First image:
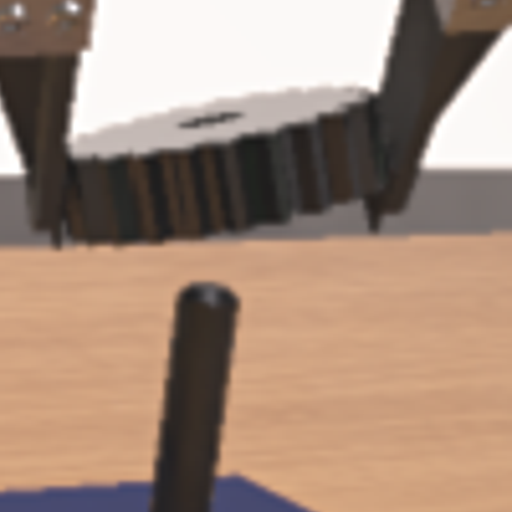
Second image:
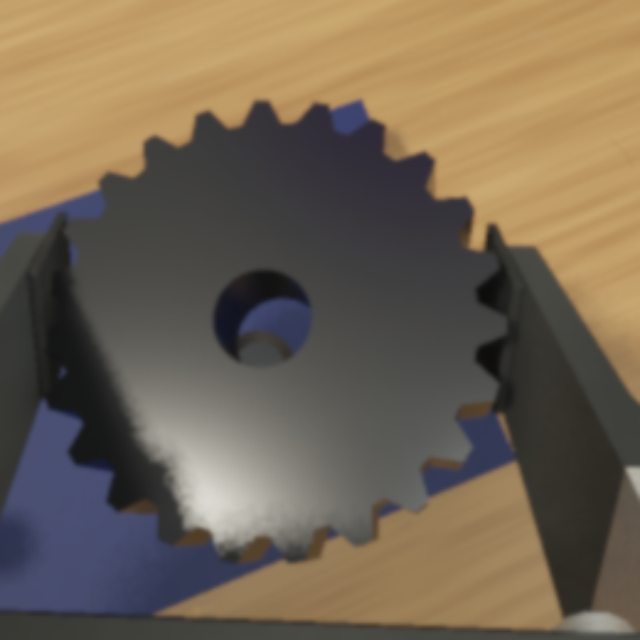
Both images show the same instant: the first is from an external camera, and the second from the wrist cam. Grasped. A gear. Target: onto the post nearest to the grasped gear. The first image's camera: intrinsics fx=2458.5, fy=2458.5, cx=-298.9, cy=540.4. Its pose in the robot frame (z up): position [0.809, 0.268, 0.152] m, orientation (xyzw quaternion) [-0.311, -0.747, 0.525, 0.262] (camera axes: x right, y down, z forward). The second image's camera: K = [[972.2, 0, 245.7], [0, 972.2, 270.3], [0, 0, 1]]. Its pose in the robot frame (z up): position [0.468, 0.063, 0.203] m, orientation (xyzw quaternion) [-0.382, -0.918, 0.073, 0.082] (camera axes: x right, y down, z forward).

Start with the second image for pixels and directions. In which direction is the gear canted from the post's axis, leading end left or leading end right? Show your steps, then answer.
Leading end at [281, 342]
10 mm back along its center line: [268, 326]
If it were straight, that would be at [292, 331]
The difference has a component of 23.5 px left
At about 8.61 px/mm, that's 23.5 / 8.61 = 2.7 mm
Its rear end leans asin(2.7 / 10) = 16° that way, so its leading end points right
Answer: Right
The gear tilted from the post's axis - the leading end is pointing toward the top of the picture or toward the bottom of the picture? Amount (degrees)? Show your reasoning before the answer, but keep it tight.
Leading end at [281, 342]
10 mm back along its center line: [268, 326]
If it were straight, that would be at [292, 331]
The difference has a component of 5.3 px toward the top of the picture
At about 8.61 px/mm, that's 5.3 / 8.61 = 0.6 mm
Its rear end leans asin(0.6 / 10) = 3° that way, so its leading end points toward the bottom of the picture
Answer: 3° down
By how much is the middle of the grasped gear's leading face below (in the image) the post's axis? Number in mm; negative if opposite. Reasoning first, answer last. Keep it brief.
Leading end at [281, 342], post at [259, 366]
Gap along the axis ≈ 12.9 mm
Pushed straight on, it lands at [269, 354]
Its miss has a component of 12.8 px toward the top of the picture
Scale that way ≈ 7.25 px/mm
Offset = 12.8 / 7.25 = 1.8 mm
Answer: -1.8
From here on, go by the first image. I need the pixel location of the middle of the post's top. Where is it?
[209, 285]
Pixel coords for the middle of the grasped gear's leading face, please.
[225, 207]
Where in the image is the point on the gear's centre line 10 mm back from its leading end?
[215, 148]
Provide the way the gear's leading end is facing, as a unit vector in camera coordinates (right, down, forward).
[0.21, 0.94, 0.26]
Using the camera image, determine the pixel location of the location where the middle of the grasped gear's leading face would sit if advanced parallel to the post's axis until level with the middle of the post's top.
[215, 283]
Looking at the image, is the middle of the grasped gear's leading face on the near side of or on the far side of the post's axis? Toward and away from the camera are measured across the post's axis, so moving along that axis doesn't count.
Far side
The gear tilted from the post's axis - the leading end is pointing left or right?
Right
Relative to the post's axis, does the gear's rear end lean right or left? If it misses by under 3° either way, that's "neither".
Left
